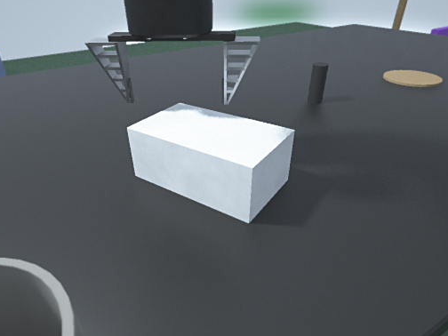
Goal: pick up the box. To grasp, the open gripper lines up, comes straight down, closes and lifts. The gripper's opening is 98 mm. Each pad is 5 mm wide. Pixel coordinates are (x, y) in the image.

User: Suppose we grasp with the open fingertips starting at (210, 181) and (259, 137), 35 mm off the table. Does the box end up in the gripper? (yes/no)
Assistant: yes
